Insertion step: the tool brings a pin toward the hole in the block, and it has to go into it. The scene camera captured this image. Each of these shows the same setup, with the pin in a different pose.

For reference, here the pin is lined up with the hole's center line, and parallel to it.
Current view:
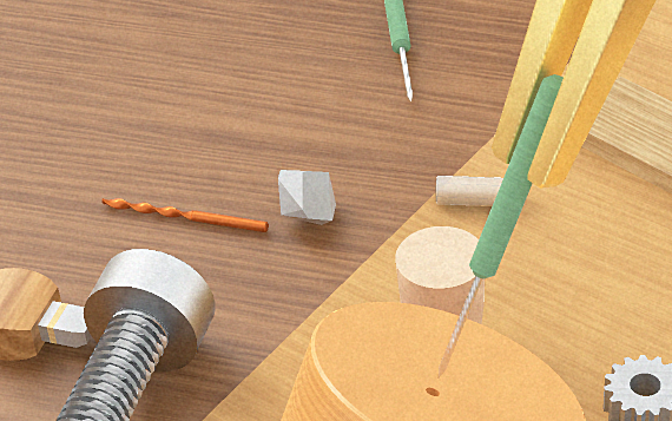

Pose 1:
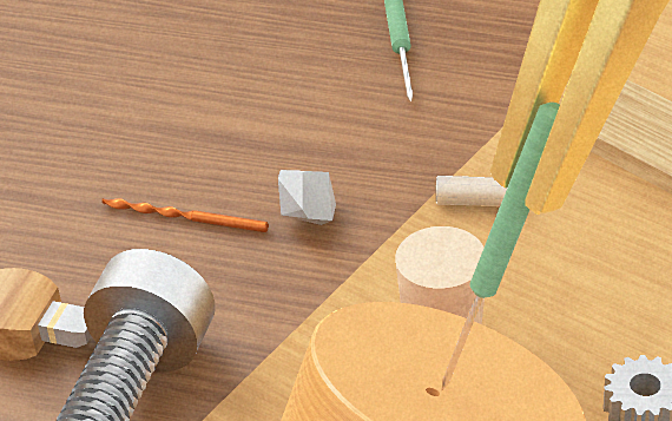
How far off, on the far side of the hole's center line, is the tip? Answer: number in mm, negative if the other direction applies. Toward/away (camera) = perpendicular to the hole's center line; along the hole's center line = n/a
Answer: 2.4
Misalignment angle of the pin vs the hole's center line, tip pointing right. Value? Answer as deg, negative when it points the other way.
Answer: 0
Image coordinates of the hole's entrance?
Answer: [432, 391]
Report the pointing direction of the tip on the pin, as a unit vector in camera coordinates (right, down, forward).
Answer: [-0.31, 0.81, 0.50]
